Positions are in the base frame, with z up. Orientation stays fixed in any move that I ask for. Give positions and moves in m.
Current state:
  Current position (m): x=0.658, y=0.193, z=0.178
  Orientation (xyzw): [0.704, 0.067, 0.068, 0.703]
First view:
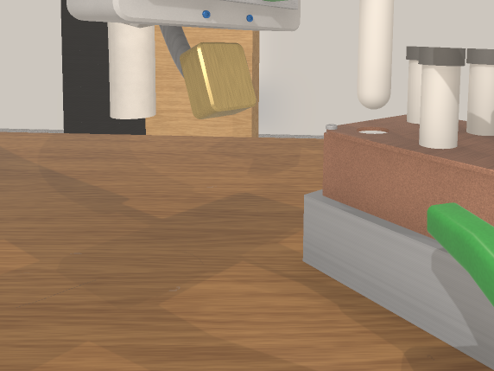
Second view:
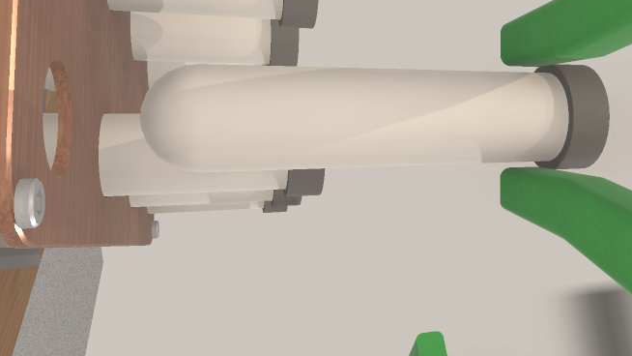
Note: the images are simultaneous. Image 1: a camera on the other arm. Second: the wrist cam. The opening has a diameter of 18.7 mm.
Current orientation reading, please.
[0.704, 0.067, 0.068, 0.703]
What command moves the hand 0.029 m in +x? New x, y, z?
x=0.687, y=0.193, z=0.178
